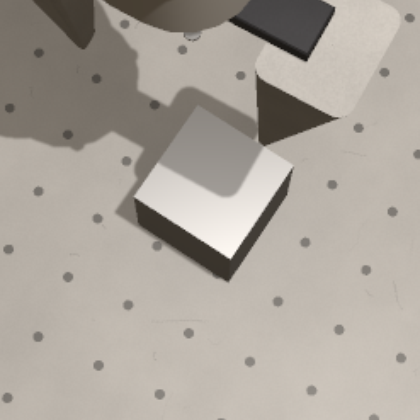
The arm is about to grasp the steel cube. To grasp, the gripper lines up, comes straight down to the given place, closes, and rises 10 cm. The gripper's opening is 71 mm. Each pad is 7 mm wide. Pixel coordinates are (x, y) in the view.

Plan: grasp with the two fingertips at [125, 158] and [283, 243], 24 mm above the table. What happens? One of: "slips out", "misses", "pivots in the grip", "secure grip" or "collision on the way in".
secure grip
